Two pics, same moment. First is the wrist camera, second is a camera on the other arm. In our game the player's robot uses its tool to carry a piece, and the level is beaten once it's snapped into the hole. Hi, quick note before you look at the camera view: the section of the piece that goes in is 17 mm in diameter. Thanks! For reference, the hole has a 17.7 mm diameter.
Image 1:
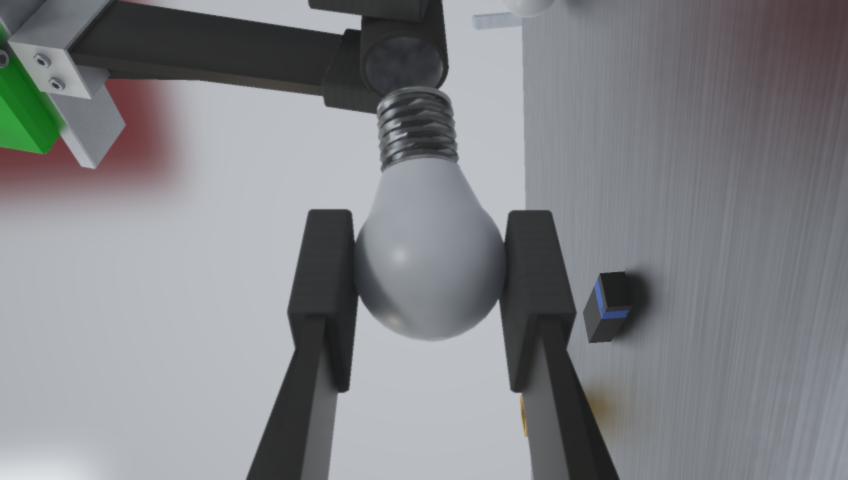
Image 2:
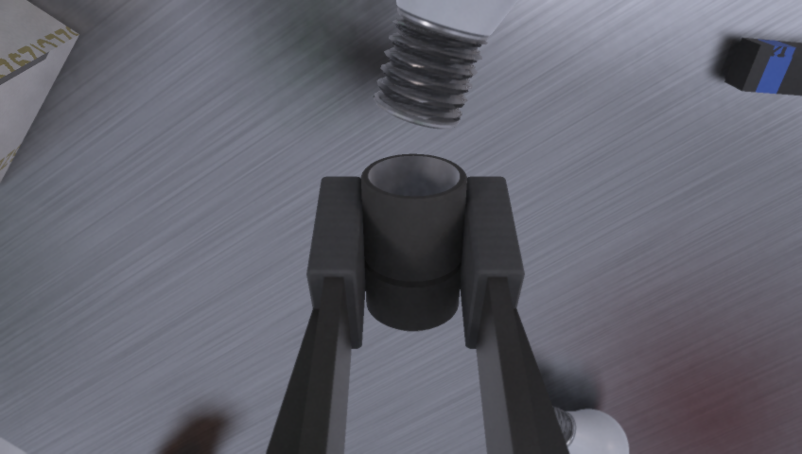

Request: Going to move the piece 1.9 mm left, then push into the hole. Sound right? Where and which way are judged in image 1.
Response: Not yet. Swing the piece's back end 3° left and 16° to the near side, pivoting on its leading end. Then make that move, and push it straight in.
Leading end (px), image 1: (414, 106)
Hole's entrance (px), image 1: (404, 69)
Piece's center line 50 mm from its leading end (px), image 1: (436, 332)
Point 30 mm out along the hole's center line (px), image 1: (408, 167)
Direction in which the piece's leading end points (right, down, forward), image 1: [-0.09, -0.94, 0.33]
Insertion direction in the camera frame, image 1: [-0.04, -0.82, 0.58]
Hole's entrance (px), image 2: (414, 174)
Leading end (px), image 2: (415, 111)
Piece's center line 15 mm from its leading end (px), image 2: (440, 30)
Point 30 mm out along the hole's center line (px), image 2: (416, 11)
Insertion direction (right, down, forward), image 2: [0.00, 0.86, 0.52]
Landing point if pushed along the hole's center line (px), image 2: (415, 170)
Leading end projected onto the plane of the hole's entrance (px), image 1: (412, 70)
